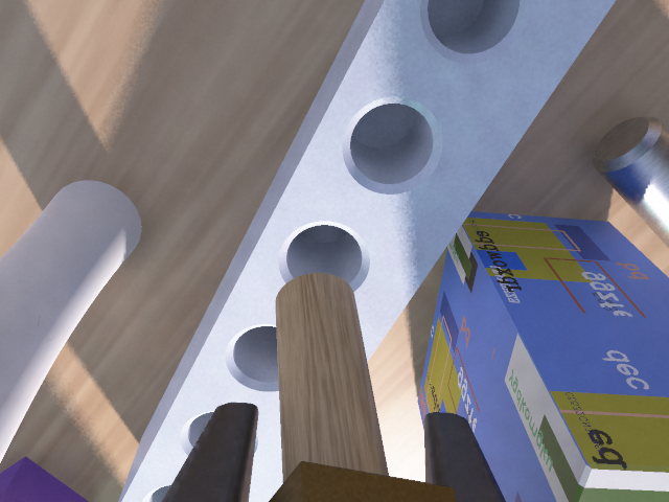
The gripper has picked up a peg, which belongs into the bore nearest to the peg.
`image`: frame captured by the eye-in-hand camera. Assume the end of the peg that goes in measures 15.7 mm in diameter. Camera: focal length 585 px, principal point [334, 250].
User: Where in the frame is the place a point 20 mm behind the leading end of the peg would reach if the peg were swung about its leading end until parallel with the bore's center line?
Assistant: [314, 367]
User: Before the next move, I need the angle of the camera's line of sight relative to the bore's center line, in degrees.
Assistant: 28°
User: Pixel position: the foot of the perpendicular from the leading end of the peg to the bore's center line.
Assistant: [325, 307]
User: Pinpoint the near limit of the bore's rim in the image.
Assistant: [324, 228]
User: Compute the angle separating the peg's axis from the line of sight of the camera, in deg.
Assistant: 45°
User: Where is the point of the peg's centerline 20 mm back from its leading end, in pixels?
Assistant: [324, 385]
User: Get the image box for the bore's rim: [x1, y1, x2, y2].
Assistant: [286, 228, 362, 295]
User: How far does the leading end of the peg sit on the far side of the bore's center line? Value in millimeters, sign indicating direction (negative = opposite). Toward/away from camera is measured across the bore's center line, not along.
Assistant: -1.2
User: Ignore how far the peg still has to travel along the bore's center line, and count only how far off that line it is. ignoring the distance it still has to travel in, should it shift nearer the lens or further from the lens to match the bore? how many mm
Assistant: further from the lens, 1.2 mm
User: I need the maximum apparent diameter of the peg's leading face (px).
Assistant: 80 px
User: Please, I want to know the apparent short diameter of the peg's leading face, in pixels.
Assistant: 56 px
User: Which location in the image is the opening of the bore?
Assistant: [324, 262]
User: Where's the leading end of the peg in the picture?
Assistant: [315, 302]
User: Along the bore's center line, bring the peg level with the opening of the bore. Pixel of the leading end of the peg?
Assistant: [315, 258]
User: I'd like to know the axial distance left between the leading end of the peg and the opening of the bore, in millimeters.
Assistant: 18.6 mm
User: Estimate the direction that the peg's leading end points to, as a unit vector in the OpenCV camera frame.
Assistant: [-0.11, -0.64, 0.76]
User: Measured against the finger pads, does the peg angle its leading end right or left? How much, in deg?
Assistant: Left, 9°
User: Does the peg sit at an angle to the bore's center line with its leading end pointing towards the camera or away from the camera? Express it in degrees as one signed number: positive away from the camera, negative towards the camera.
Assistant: -13
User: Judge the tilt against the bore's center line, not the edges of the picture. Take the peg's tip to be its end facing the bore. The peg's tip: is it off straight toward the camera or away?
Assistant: Toward, by 13°.
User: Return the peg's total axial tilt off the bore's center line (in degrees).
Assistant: 14°
